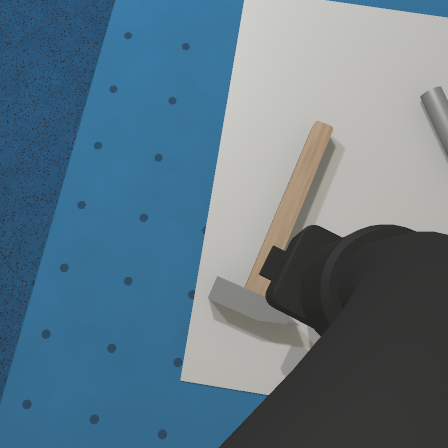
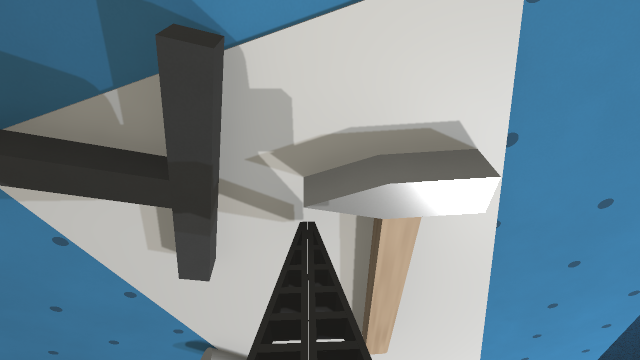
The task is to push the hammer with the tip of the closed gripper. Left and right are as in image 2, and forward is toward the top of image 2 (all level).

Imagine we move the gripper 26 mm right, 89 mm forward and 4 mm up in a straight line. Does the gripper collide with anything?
Yes
